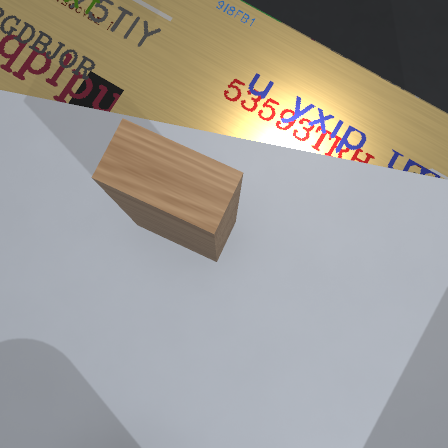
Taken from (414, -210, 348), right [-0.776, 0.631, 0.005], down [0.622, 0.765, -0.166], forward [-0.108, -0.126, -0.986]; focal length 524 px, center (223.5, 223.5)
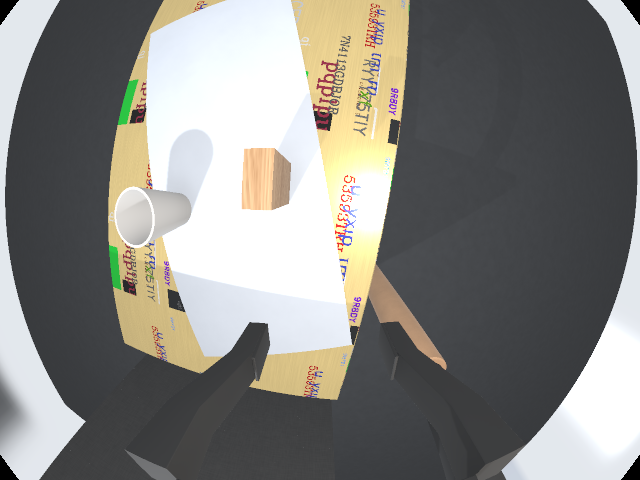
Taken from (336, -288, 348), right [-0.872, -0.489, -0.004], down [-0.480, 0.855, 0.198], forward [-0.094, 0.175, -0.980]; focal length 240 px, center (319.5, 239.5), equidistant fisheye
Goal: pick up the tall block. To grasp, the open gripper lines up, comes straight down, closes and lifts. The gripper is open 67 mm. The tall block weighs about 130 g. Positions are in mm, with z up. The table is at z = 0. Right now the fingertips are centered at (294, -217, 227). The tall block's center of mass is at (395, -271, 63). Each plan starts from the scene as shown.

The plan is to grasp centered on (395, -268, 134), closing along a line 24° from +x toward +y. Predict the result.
The fingers miss it, and close on air.

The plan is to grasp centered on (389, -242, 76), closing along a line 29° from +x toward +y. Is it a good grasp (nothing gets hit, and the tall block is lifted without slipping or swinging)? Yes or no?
Yes

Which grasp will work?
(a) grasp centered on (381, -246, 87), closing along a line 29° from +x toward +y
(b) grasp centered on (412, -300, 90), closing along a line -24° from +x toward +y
(a)

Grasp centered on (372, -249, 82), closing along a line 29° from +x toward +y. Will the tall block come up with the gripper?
Yes

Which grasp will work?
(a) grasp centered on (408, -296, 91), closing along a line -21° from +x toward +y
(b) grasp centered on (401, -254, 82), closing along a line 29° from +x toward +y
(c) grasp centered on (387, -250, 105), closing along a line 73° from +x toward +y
(b)

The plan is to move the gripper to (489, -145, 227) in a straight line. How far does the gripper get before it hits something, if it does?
All the way

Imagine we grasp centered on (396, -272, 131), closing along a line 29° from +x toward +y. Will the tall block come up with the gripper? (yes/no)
no

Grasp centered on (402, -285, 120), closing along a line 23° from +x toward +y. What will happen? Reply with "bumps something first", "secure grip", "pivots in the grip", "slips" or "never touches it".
secure grip

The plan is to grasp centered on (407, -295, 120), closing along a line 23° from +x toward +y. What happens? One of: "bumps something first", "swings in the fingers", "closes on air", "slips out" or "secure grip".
secure grip
